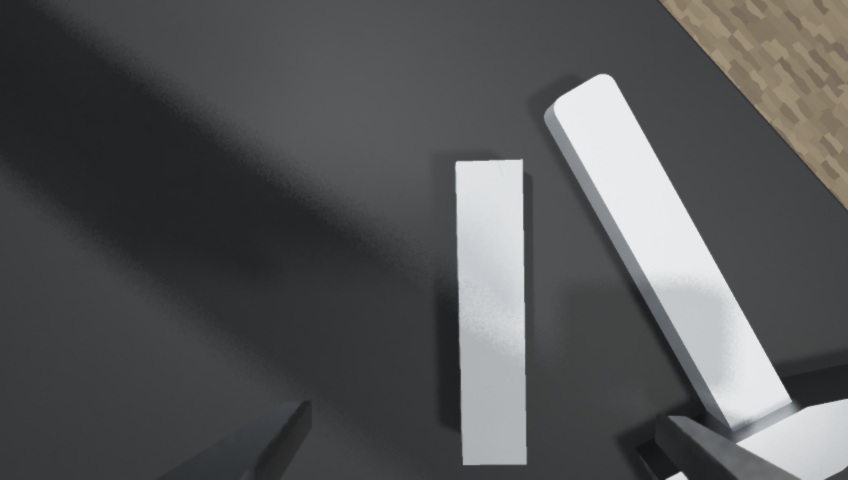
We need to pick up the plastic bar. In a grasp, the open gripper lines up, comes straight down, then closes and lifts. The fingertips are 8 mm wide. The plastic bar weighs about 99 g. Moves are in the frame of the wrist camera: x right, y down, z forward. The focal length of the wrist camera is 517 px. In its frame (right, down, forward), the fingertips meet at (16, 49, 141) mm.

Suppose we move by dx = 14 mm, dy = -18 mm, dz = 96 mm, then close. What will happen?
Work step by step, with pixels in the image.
Open fingertips: (387, 305) and (591, 311)
Their height above the table: 15 mm
Way in: clear.
The fingers overlap it by 16 mm from their tips.
Width at the pads: 27 mm
Once gripped, the pads press on it head-on.
Weight: about 99 g
Center of mass: (489, 308), 1 mm horizontally from the middle of where it's gripped
The pads can hold that.
Answer: It's held firmly, and lifts cleanly.

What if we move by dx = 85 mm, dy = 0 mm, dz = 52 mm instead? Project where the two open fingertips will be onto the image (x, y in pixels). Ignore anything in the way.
(566, 367) and (821, 376)

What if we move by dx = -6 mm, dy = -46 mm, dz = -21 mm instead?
(266, 249) and (667, 258)
